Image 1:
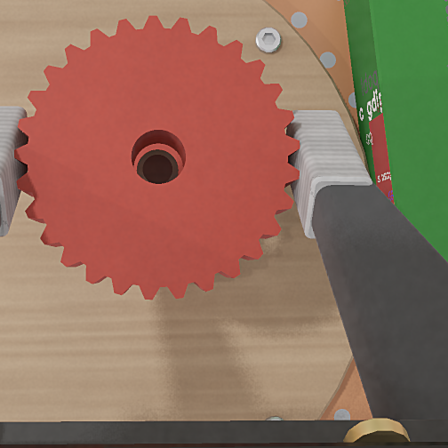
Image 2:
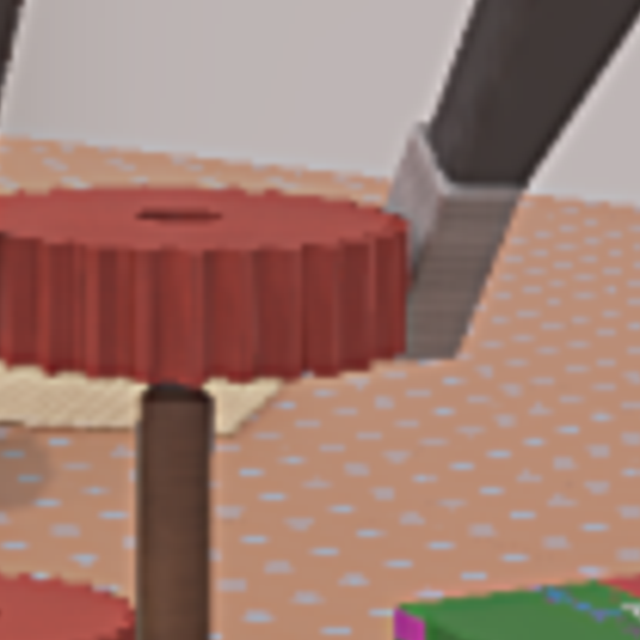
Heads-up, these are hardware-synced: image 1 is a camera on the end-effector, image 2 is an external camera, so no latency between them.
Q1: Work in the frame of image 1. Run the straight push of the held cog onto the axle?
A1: Yes. It's lined up and straight, so slide it straight on.

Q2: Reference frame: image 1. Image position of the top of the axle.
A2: (157, 169)

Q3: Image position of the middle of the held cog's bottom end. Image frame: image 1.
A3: (158, 168)

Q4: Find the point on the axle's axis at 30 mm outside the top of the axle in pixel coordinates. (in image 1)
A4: (157, 138)

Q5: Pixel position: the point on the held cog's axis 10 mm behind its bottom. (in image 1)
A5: (158, 158)

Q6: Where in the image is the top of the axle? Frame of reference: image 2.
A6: (175, 384)

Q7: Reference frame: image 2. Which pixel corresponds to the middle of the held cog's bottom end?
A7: (178, 342)

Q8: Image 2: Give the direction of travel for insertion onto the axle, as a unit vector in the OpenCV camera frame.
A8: [-0.04, 0.96, 0.28]

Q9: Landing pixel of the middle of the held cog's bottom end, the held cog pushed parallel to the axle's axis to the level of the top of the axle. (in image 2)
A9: (178, 385)

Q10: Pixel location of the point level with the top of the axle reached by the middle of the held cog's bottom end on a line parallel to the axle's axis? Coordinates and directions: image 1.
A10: (158, 171)

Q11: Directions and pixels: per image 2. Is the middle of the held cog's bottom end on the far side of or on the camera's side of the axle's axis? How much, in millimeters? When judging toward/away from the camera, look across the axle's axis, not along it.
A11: 0.3 mm to the camera's side
